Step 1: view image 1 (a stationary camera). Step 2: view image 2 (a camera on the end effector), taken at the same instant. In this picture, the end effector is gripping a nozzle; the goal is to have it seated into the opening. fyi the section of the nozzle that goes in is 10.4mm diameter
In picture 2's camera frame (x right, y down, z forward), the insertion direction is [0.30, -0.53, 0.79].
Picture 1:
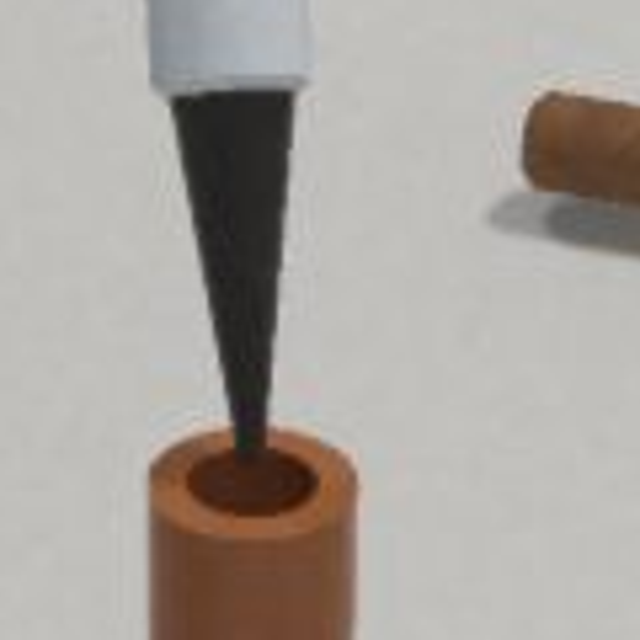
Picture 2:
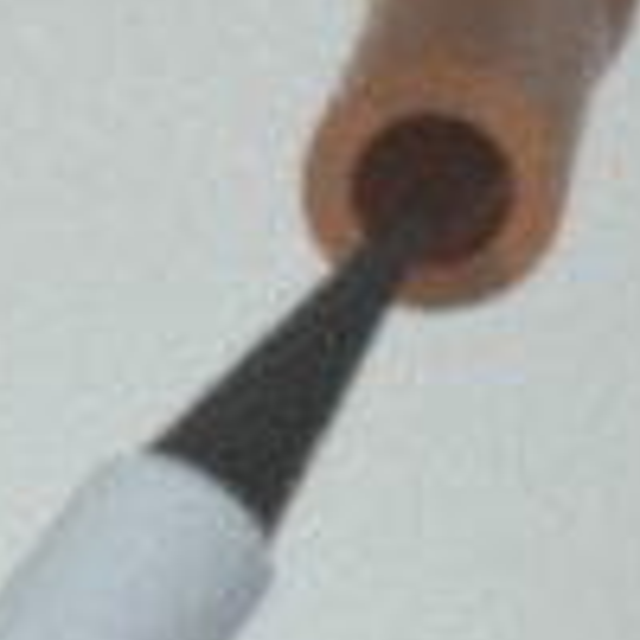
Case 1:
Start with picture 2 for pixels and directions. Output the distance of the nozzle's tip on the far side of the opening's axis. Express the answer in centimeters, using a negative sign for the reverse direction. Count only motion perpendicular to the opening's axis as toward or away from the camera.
-0.01
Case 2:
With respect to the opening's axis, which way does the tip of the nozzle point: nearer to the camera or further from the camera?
nearer
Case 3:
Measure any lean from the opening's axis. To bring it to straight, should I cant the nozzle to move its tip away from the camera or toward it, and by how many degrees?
Tip away from the camera, 29°
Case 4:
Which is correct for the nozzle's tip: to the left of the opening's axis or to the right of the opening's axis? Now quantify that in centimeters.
0.01 cm right
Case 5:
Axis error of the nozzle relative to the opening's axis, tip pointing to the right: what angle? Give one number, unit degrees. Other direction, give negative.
15
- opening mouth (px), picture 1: x=252, y=481
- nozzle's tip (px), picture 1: x=251, y=465
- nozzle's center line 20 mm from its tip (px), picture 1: x=238, y=218
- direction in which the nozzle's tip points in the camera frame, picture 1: [0.05, 1.00, 0.02]
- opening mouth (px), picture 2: x=431, y=190
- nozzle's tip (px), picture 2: x=429, y=199
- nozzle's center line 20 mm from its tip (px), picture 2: x=271, y=410
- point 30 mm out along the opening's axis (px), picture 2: x=364, y=383
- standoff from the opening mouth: 0.16 cm
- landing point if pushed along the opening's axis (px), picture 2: x=433, y=190
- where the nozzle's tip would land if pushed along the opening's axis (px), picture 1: x=251, y=482
